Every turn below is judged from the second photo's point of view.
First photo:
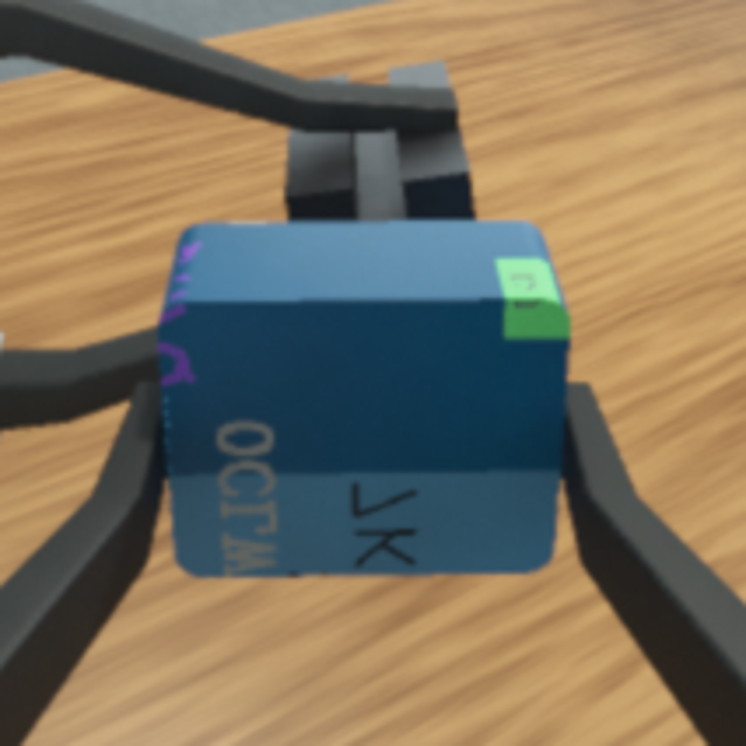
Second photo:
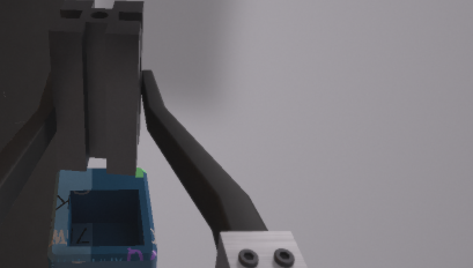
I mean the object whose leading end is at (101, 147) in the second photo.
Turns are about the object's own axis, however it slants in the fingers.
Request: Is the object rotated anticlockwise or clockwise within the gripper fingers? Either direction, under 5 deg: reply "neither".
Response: clockwise

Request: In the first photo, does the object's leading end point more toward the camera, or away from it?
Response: toward
